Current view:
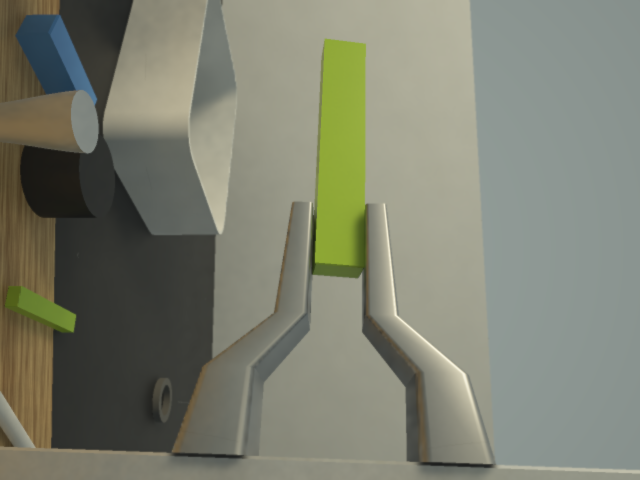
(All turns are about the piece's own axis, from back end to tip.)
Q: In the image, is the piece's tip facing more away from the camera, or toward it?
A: Away
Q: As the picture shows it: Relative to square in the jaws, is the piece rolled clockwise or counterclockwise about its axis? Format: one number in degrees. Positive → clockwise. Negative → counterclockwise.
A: 8
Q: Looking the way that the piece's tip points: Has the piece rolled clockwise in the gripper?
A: Yes
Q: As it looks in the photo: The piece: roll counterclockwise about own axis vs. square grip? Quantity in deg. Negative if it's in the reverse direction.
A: -8
